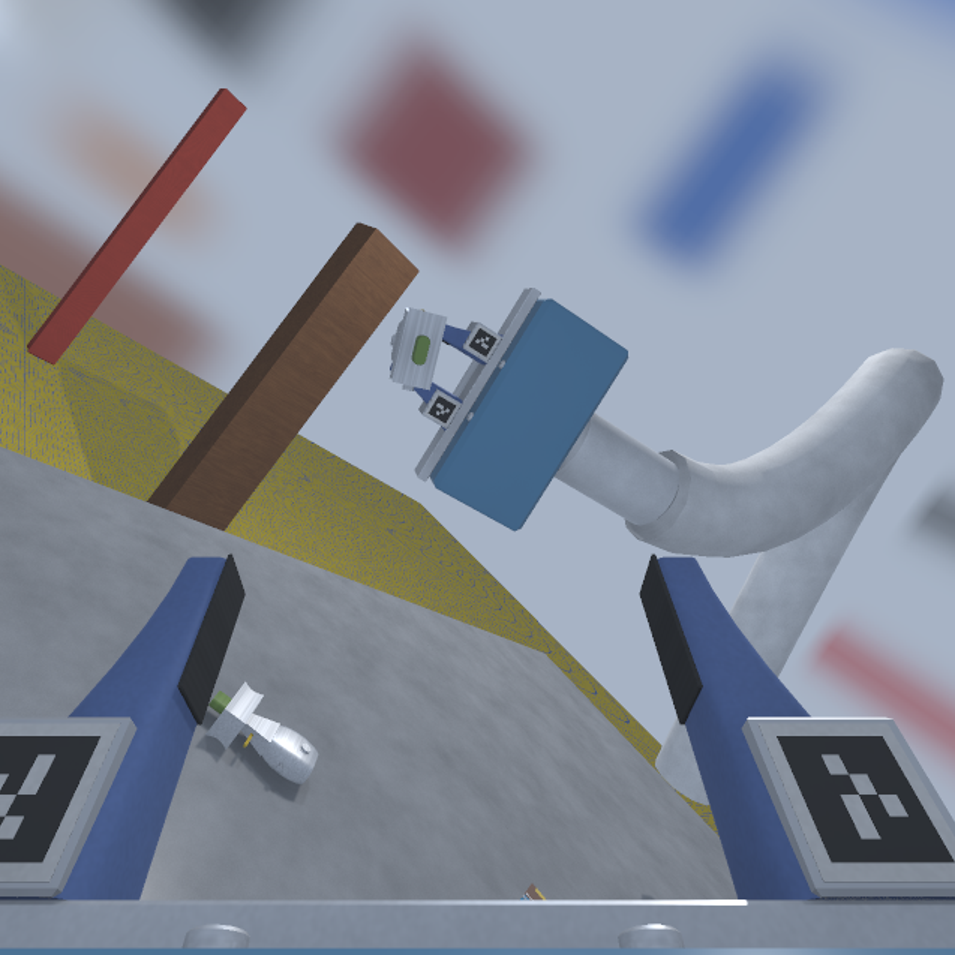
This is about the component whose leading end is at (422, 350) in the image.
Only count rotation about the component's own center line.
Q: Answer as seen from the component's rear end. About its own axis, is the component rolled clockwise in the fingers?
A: Yes
